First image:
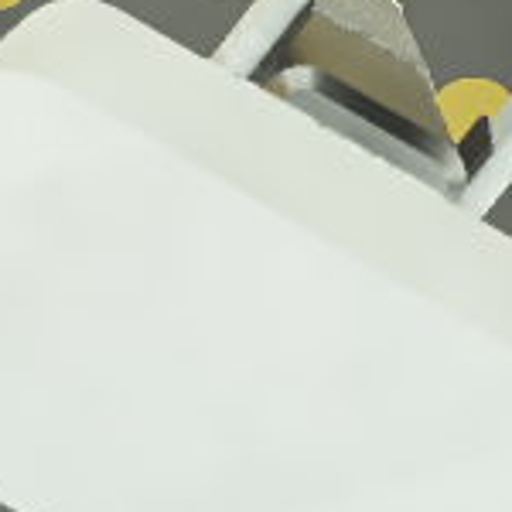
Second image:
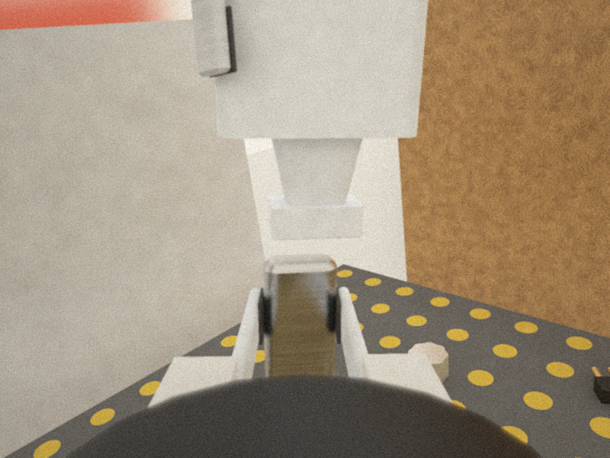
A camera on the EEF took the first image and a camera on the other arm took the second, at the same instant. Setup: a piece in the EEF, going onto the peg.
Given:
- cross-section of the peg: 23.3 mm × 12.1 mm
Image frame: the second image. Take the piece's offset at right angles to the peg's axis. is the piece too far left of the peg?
no
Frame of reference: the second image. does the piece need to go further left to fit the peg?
yes
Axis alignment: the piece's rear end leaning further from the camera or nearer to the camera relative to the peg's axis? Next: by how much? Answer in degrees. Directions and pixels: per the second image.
0.0°
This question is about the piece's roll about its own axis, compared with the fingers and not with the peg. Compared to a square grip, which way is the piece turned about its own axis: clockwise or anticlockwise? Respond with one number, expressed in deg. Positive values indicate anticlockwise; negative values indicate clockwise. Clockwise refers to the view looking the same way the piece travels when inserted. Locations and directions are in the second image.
-29.0
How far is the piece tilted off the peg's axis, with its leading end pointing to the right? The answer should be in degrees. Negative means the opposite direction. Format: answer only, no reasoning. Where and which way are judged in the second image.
-0.4
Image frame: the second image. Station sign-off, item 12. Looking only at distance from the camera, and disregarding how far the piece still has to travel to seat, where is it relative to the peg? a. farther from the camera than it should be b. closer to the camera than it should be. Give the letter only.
a
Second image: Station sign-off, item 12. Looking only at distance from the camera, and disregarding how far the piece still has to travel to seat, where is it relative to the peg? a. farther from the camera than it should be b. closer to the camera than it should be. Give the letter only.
a
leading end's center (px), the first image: (280, 198)
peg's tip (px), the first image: (355, 160)
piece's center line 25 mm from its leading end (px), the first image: (277, 257)
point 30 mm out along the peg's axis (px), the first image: (366, 225)
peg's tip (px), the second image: (299, 258)
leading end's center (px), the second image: (313, 230)
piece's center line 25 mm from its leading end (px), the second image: (315, 152)
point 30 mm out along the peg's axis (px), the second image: (300, 164)
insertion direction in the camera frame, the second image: [-0.01, 0.95, 0.31]
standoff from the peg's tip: 0.73 cm
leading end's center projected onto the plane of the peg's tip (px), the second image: (313, 251)
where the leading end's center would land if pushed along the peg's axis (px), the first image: (280, 183)
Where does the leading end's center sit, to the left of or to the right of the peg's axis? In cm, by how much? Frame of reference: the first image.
0.76 cm left
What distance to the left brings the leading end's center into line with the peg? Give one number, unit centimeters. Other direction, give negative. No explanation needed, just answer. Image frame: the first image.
-0.76
